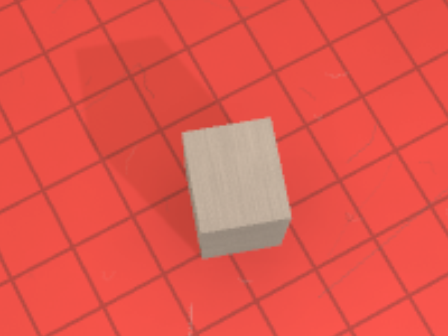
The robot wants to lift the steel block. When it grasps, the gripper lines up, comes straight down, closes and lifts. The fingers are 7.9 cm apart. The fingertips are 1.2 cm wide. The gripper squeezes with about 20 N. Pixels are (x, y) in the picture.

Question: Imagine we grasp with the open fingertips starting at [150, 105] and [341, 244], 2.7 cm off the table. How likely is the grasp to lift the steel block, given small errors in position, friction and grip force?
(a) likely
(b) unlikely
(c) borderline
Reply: c
